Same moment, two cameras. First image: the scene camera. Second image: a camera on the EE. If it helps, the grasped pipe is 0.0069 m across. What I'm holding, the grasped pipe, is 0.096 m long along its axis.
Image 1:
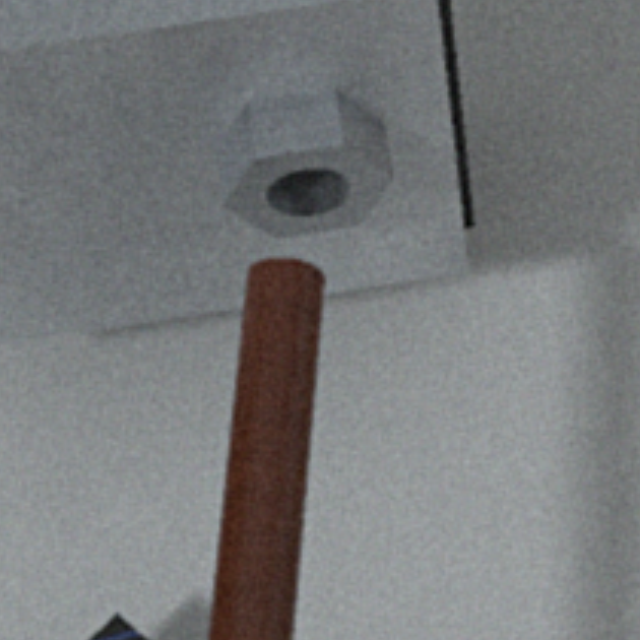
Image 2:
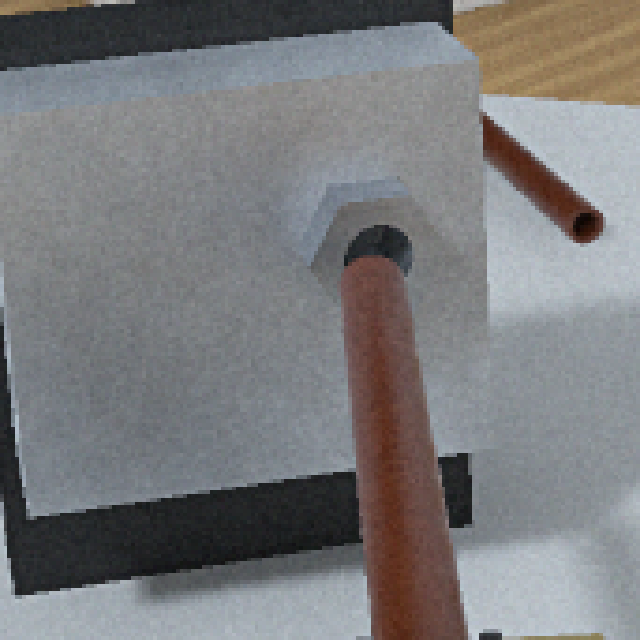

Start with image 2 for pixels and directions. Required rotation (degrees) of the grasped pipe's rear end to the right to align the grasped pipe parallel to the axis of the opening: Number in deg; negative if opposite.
11

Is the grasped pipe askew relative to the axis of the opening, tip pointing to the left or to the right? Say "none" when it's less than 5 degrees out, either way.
right

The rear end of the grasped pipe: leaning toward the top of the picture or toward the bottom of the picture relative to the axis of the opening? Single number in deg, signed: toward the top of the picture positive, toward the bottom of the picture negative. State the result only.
-1
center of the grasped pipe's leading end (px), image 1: (286, 277)
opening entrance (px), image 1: (308, 192)
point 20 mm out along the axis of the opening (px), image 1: (336, 385)
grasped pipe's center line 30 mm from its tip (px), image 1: (255, 595)
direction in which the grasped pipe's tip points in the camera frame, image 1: [0.00, -0.86, 0.51]
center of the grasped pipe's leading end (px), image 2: (372, 286)
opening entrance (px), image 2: (379, 258)
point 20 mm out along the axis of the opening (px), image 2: (430, 328)
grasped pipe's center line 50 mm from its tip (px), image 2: (406, 533)
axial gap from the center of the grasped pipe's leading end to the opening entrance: 8.8 mm
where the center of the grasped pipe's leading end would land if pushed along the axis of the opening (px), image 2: (352, 257)
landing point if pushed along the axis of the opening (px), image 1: (275, 194)

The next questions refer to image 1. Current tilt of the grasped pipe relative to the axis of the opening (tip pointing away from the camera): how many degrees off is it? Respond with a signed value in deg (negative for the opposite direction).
-1

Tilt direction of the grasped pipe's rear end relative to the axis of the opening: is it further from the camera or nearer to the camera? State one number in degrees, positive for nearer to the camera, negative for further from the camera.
-1

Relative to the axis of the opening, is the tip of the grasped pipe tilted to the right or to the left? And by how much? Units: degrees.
right, 11 degrees
